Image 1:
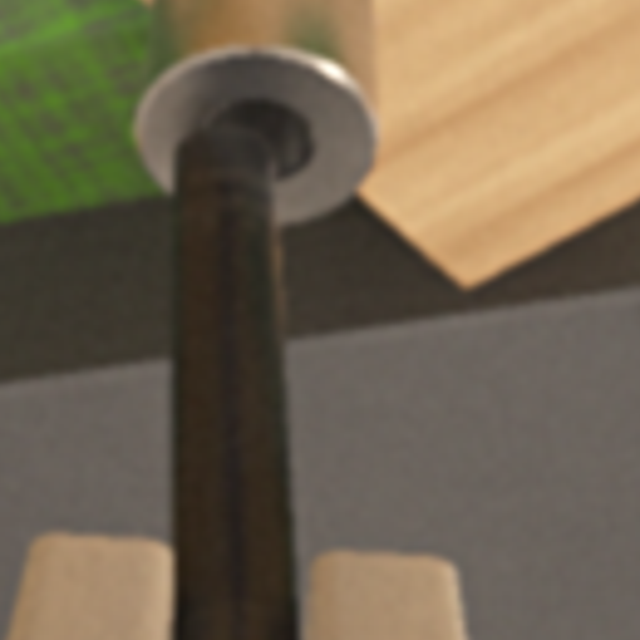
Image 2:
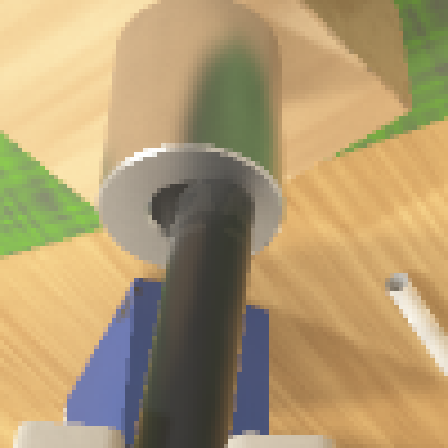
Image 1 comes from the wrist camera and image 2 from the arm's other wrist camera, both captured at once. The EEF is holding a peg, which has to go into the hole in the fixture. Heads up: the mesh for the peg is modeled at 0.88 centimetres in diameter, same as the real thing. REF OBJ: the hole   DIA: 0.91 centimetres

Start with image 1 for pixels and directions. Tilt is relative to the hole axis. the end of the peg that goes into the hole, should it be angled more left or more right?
right
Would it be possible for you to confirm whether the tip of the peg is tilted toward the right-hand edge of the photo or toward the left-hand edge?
It is tilted toward the left-hand edge.
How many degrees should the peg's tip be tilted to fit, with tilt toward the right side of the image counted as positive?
4.4°
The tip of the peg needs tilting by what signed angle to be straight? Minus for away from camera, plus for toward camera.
-3.8°
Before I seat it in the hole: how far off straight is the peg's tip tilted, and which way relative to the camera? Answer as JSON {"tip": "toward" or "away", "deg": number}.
{"tip": "toward", "deg": 3.8}
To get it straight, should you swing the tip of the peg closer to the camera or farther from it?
farther
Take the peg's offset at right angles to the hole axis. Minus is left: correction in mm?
3 mm
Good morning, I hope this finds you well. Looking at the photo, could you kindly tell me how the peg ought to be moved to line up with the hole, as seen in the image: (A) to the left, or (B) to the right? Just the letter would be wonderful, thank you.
B
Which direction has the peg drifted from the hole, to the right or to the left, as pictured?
It has drifted to the left.
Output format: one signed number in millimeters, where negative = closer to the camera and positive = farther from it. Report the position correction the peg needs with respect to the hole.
-2
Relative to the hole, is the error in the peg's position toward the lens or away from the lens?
Away from the lens
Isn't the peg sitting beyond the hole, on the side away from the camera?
Yes
